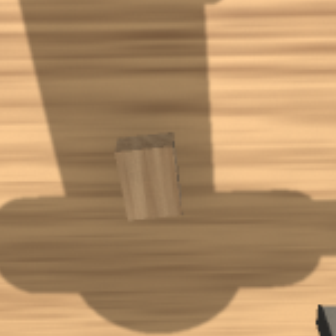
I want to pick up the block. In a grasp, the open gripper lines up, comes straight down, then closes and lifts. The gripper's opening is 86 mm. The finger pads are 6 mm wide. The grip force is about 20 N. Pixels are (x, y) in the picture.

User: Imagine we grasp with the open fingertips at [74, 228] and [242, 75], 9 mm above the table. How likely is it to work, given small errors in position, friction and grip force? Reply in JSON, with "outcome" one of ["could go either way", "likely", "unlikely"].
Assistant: {"outcome": "could go either way"}
